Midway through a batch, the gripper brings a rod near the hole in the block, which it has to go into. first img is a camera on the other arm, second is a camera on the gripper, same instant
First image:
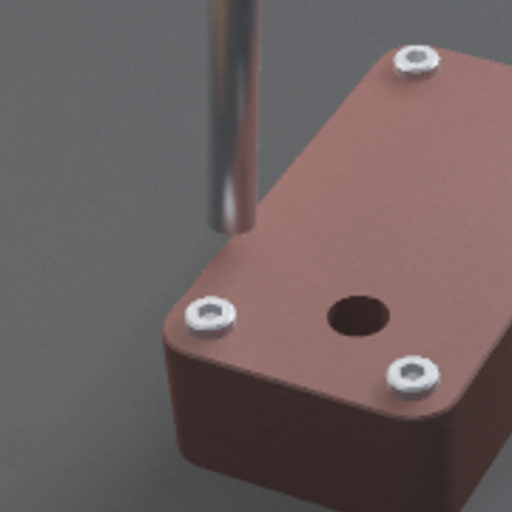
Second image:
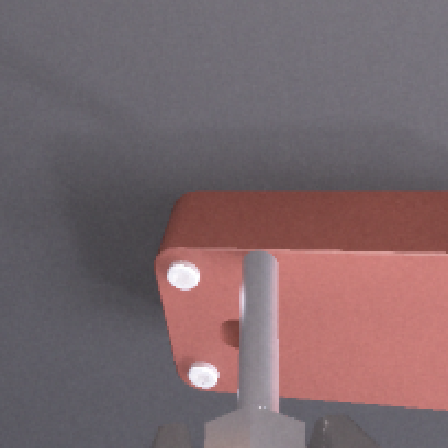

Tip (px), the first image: (231, 221)
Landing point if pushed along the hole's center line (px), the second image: (261, 253)
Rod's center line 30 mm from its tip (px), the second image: (258, 403)
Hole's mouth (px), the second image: (237, 334)
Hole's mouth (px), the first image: (358, 316)
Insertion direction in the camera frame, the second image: [0.33, -0.57, 0.76]
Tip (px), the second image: (259, 263)
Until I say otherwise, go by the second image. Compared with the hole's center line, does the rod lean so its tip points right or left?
Left
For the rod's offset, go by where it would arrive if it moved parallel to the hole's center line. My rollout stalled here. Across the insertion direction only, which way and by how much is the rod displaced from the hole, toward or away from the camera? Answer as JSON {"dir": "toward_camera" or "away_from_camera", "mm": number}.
{"dir": "toward_camera", "mm": 20.3}
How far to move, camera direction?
20.3 mm away from the camera.
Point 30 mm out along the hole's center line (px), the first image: (345, 81)
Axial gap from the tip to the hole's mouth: 2.6 mm
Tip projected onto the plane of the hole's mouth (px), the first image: (233, 239)
